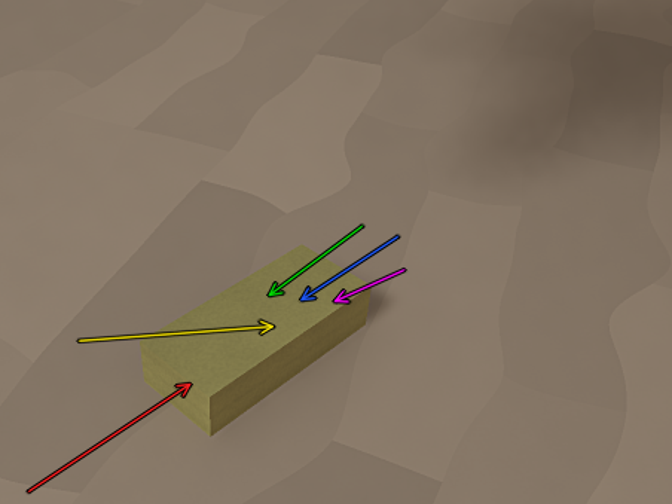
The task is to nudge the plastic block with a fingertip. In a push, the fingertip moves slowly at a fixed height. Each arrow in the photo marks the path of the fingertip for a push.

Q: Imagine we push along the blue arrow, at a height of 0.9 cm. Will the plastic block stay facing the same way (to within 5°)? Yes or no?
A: Yes
